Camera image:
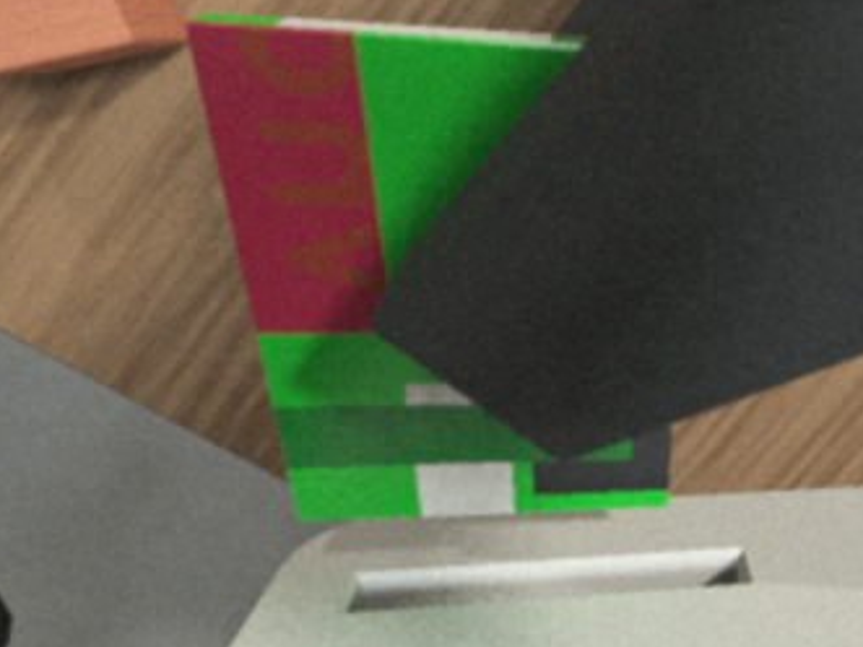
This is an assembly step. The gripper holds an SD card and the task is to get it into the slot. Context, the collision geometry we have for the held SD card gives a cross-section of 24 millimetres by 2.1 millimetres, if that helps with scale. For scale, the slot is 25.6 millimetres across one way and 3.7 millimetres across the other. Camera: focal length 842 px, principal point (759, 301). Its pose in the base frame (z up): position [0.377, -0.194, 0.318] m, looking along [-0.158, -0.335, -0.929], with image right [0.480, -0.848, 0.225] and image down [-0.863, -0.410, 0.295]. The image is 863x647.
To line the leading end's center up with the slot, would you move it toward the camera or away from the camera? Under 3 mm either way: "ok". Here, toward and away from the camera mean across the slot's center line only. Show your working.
Leading end at (492, 505), slot at (555, 578)
Gap along the axis ≈ 3.8 mm
Pushed straight in, it lands at (495, 553)
Its miss has a component of 32.6 px away from the camera
Scale that way ≈ 8.09 px/mm
Offset = 32.6 / 8.09 = 4.0 mm
So: toward

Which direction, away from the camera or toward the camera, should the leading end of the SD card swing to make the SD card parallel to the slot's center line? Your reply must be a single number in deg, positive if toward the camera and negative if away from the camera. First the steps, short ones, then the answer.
If it were straight, the SD card would be seen about 62° from end-on
It's seen about 47° from end-on
Its rear end leans 62 - 47 = 15° toward the camera, so its leading end points away from the camera
So: 15

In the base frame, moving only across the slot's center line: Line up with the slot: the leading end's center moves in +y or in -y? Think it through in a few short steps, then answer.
Move right ≈ 3.9 mm, along [0.45, -0.89, -0.06]
Move away from the camera ≈ -4.0 mm, along [-0.05, 0.04, -1.00]
y: 3.9 × -0.89 + -4.0 × 0.04 = -3.6 mm
So: -y

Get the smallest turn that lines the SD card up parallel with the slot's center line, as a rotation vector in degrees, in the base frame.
[-7, 13, 0]

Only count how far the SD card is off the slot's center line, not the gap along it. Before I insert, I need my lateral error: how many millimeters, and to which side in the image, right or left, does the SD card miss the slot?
3.9 mm, left

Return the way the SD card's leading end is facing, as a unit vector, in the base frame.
[-0.87, -0.44, -0.22]

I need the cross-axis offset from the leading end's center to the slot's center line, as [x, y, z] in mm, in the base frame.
[2.0, -3.6, 3.8]

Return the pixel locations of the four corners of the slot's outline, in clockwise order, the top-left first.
(359, 575), (738, 551), (746, 580), (343, 609)

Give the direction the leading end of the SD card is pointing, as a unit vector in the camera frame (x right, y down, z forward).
[-0.10, 0.87, 0.49]

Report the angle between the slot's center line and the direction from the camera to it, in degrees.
57°

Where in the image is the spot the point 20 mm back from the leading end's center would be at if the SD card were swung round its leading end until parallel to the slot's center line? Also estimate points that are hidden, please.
(477, 219)

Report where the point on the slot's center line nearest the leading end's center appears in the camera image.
(553, 528)
